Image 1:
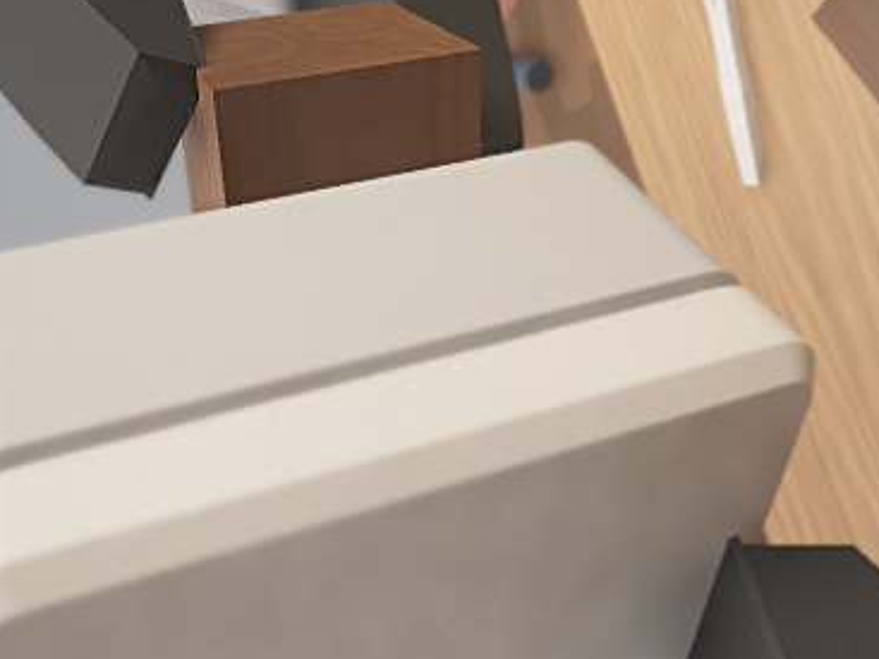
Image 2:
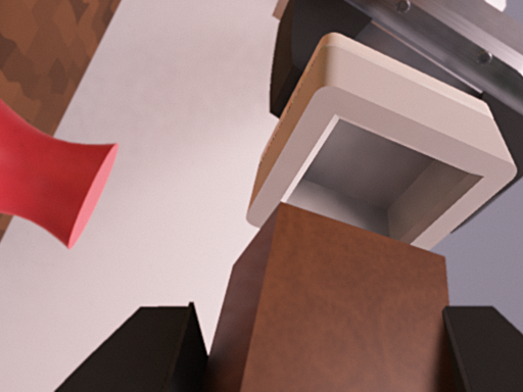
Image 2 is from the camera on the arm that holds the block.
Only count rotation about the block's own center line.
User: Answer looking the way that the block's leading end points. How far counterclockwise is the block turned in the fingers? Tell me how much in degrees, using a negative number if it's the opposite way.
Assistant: -24
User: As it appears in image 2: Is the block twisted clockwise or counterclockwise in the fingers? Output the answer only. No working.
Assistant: clockwise
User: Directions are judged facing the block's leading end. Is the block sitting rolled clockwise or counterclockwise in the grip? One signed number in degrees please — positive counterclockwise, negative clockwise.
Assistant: 24
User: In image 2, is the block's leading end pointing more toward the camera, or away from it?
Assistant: away
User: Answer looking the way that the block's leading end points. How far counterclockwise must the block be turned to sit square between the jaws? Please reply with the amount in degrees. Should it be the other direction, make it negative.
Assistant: 24
